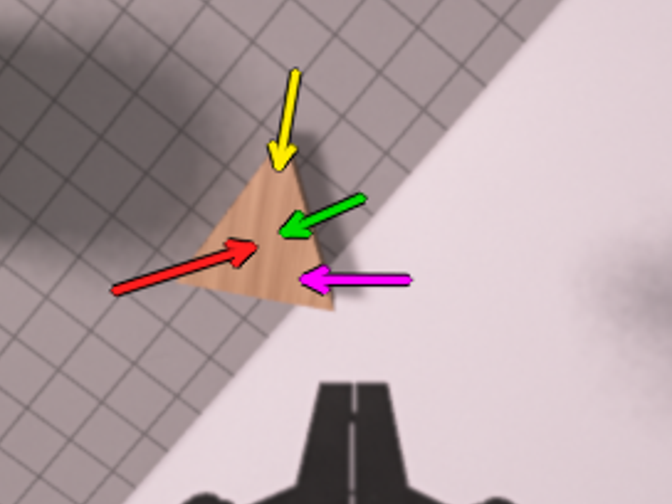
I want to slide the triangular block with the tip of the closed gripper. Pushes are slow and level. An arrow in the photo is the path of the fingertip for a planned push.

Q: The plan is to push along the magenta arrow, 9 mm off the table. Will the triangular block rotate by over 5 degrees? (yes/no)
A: yes

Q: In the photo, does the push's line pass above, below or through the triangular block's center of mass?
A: Below it

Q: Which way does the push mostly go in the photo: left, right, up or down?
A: left
